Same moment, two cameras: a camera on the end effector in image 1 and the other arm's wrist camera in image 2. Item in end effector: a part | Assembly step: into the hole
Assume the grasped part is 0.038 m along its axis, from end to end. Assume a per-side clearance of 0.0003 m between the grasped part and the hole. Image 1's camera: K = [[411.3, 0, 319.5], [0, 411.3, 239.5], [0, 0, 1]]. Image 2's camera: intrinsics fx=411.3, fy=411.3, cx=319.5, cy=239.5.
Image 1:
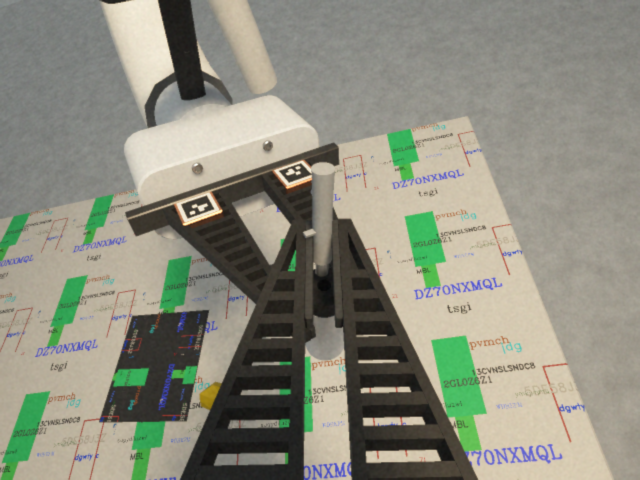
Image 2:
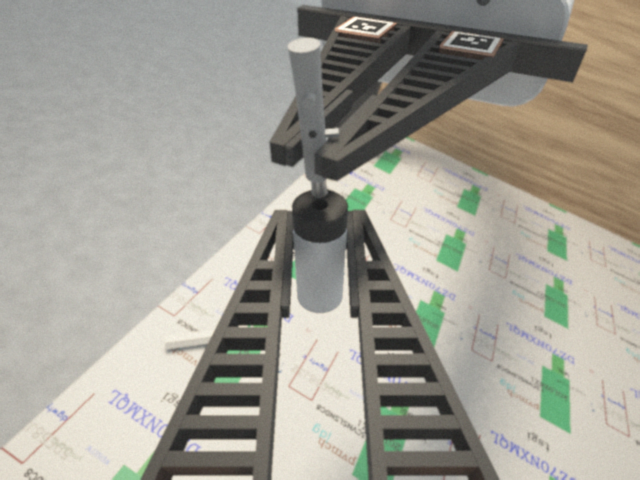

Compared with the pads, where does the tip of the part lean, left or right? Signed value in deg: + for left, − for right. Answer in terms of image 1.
2
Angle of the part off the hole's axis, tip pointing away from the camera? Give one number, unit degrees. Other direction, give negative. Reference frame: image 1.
-7
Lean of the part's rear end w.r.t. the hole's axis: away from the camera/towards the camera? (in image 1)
Away
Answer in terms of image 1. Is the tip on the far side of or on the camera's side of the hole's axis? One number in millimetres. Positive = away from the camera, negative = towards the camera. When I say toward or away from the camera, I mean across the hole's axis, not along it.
1
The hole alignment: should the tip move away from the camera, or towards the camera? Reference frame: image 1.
Towards
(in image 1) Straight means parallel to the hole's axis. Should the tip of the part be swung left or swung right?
It should be swung right.
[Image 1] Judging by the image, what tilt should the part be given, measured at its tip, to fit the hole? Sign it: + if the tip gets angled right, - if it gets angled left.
2°
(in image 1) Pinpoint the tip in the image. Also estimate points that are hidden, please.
[321, 272]
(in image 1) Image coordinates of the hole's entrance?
[324, 285]
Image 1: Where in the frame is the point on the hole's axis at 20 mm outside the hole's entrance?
[323, 244]
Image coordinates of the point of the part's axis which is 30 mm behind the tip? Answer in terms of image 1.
[322, 193]
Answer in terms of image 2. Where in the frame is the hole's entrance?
[320, 204]
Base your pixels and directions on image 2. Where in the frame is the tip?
[319, 192]
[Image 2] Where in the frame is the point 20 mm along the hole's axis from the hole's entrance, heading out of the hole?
[320, 137]
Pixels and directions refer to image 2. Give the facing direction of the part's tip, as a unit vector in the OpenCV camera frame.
[0.08, 0.66, 0.75]
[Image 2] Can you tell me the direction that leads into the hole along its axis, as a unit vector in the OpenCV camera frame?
[0.00, 0.73, 0.68]
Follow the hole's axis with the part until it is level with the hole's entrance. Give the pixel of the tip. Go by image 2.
[319, 208]
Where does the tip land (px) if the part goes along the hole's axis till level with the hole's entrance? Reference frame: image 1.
[322, 281]
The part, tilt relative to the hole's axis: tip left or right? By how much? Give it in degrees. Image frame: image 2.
Right, 5°
